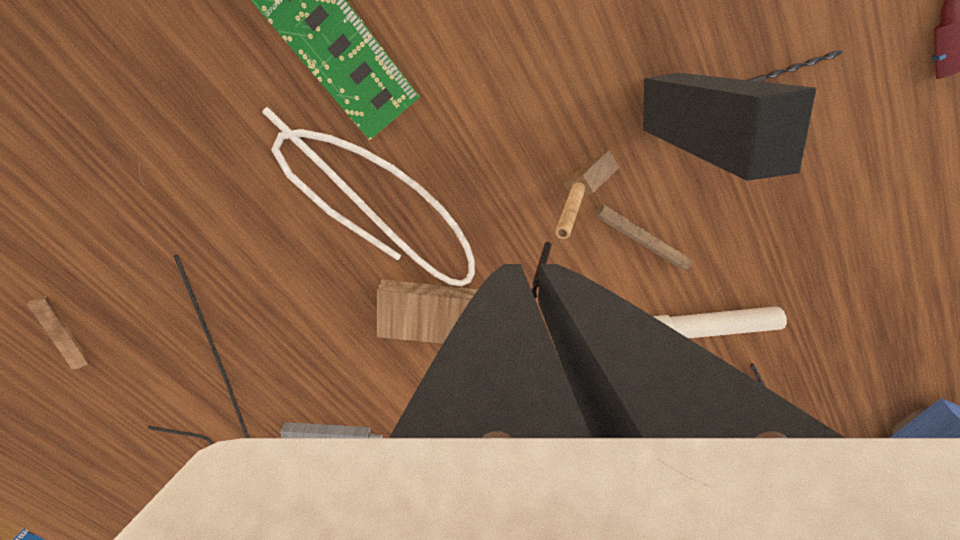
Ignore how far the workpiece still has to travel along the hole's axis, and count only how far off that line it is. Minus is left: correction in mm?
4.3 mm
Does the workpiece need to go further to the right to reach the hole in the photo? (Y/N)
Y
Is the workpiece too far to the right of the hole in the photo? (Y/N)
N
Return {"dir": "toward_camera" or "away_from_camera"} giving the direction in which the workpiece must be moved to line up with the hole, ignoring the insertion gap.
{"dir": "toward_camera"}
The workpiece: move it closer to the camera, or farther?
Closer
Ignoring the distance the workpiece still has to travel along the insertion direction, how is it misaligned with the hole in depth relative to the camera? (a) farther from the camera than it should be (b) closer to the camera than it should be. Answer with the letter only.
a
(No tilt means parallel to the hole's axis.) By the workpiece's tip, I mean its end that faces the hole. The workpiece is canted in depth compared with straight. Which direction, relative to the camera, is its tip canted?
Away from the camera
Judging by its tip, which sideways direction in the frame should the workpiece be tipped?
Right
